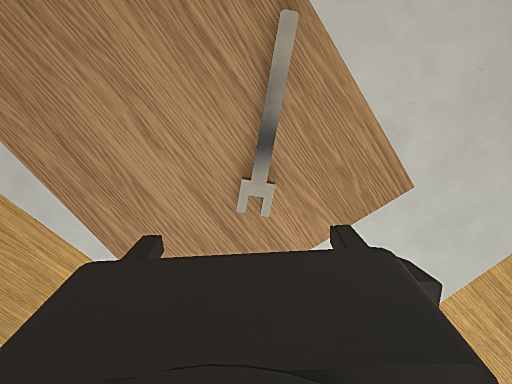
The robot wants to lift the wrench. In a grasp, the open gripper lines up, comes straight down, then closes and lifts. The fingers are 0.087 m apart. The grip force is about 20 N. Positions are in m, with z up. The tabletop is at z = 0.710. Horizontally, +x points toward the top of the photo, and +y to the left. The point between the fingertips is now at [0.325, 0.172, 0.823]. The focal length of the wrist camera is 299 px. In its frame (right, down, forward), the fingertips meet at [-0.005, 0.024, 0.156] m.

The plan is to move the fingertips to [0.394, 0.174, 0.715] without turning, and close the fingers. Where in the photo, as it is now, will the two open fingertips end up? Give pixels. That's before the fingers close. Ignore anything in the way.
[191, 97] and [302, 90]

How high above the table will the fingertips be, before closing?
0.005 m

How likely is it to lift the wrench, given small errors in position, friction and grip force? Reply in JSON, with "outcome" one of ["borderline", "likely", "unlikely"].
{"outcome": "likely"}
